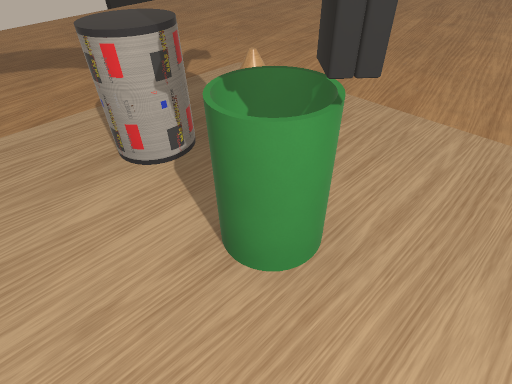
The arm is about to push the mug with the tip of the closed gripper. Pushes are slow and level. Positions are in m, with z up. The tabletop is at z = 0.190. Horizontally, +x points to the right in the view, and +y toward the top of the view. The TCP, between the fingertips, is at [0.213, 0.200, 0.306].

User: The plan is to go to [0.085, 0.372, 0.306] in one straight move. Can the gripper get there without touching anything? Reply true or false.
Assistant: true
